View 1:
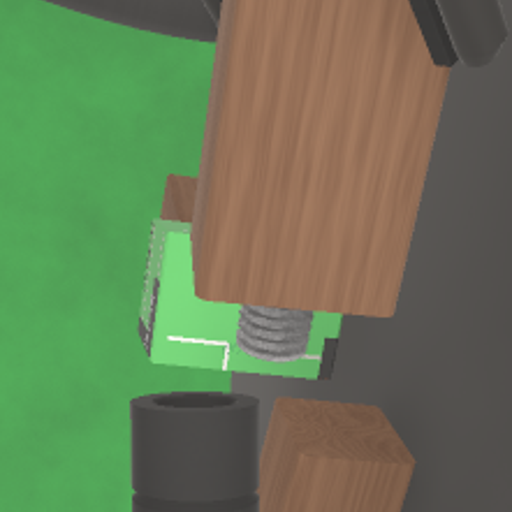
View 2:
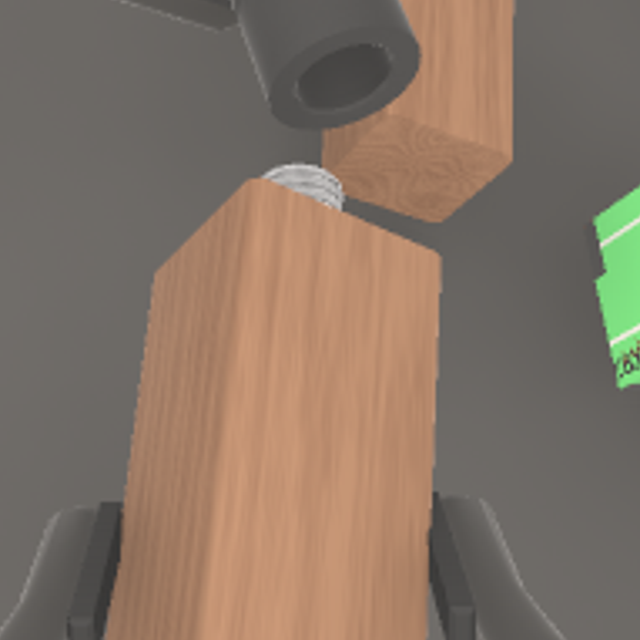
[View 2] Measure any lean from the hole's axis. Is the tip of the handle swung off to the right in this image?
Yes.

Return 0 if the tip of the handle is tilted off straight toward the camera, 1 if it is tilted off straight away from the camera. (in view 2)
1

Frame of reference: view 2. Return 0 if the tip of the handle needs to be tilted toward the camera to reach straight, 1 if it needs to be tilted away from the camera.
0

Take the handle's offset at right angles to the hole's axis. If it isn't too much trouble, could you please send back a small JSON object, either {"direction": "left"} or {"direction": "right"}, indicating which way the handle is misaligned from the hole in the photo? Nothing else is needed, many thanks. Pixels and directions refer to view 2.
{"direction": "left"}

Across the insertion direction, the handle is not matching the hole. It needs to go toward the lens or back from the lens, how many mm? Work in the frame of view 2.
Toward the lens, 5.4 mm.

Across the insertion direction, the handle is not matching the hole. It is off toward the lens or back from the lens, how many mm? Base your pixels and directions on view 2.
Back from the lens, 5.4 mm.
